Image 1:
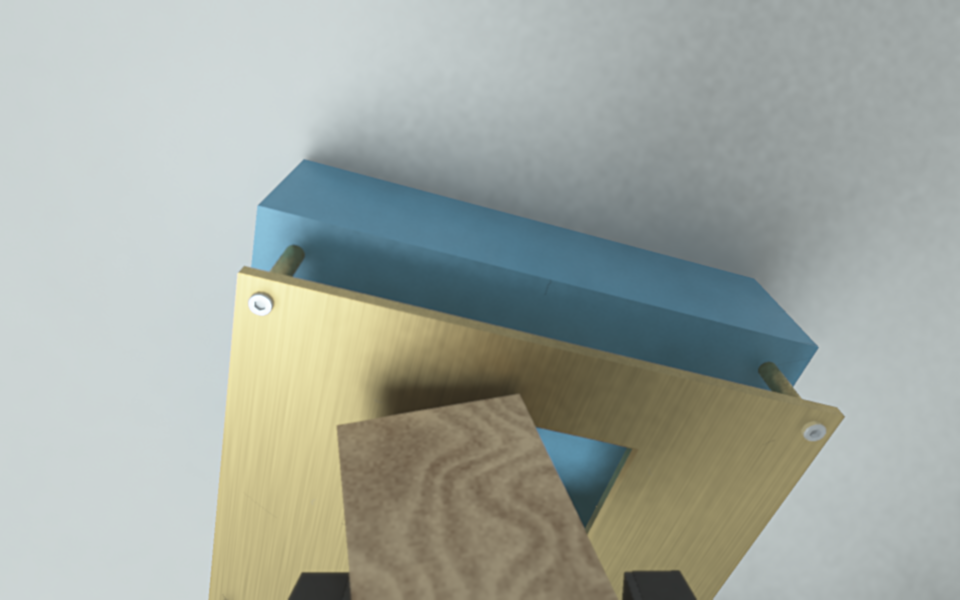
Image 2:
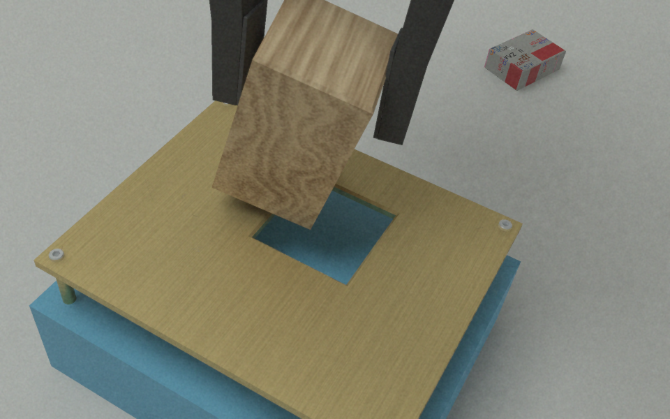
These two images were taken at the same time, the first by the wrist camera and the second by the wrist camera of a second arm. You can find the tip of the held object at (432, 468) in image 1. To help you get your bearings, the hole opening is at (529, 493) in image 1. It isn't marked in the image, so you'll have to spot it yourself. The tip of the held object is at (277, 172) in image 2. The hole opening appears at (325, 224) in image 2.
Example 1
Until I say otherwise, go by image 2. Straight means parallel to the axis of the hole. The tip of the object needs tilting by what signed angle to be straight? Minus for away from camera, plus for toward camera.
+7.8°

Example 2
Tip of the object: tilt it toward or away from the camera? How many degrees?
Toward, 7.8°

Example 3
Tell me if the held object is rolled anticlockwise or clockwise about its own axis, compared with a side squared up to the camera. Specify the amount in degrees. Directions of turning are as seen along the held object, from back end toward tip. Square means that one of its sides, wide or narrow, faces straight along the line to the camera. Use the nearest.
Clockwise, 0.2 degrees

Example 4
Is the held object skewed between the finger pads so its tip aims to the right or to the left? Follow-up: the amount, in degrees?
Left, 14.4 degrees

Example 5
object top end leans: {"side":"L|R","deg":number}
{"side":"R","deg":13.4}

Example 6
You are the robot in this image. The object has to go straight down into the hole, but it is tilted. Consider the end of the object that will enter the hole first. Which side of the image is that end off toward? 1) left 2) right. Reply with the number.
1

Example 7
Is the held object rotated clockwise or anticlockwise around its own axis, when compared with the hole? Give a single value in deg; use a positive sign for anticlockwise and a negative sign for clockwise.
+15.2

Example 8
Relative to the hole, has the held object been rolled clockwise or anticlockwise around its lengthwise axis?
Anticlockwise

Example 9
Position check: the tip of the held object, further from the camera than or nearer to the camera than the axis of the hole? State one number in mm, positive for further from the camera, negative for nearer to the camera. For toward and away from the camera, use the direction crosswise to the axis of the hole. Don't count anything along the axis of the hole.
+19.5

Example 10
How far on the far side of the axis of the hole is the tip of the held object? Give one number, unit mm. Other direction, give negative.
+19.5
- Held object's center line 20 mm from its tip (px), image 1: (451, 541)
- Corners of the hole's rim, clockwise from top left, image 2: (307, 172), (396, 213), (346, 283), (251, 235)
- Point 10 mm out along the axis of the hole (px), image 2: (327, 206)
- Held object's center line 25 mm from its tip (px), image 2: (294, 132)
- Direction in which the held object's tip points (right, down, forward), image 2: [-0.31, 0.54, 0.78]
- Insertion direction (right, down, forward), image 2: [-0.08, 0.68, 0.73]
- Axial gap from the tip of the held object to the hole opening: 6.4 mm
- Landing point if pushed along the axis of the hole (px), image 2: (276, 183)
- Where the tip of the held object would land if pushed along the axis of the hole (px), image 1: (434, 450)
